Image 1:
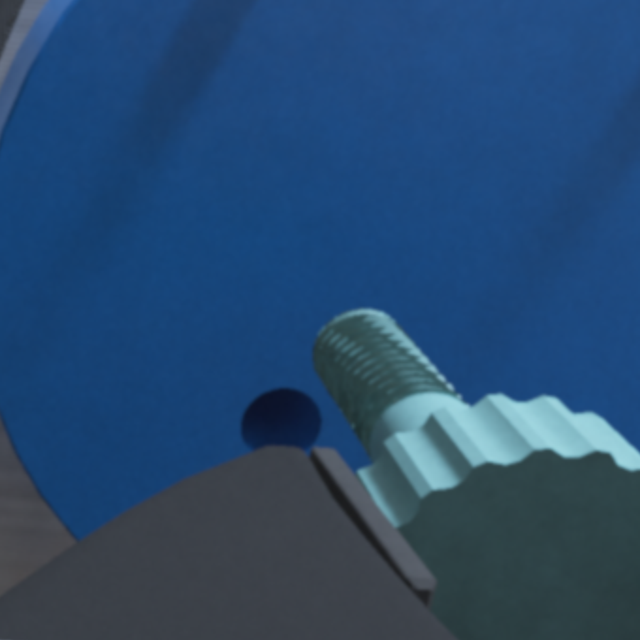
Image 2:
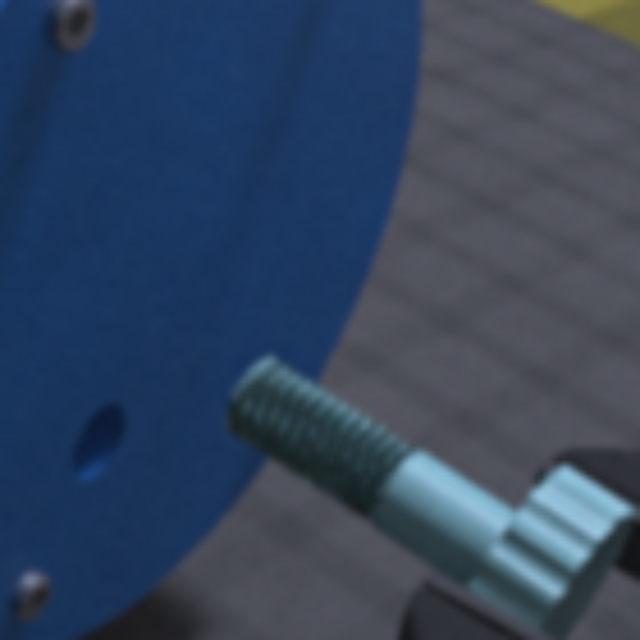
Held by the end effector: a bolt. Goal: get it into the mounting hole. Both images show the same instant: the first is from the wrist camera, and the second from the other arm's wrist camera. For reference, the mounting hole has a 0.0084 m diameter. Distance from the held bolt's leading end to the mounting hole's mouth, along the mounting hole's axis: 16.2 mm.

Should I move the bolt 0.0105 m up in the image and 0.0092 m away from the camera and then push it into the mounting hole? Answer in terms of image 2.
Not yet. That move goes the wrong way. Tilt the bolt's tail end 4.8 degrees up in the image and 3.4 degrees toward the camera, pivoting on its leading end. Move the bolt 0.0105 m down in the image and 0.0092 m away from the camera. Then slide it straight in.
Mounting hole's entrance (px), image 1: x=281, y=425
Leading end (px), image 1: x=356, y=349
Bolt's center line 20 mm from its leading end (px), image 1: x=441, y=465
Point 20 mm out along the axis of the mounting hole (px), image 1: x=341, y=511
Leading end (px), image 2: x=250, y=395
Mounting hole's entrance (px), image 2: x=99, y=441
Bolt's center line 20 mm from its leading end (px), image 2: x=433, y=514
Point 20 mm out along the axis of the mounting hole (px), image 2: x=264, y=533
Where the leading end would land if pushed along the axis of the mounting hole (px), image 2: x=109, y=323
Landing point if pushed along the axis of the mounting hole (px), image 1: x=303, y=297
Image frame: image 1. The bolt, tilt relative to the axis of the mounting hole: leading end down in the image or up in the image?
Up
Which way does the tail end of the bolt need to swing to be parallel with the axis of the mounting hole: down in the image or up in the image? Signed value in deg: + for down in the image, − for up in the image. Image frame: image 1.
-5.8
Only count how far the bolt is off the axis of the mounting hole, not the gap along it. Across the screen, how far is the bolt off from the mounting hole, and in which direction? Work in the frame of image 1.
0.7 mm to the right
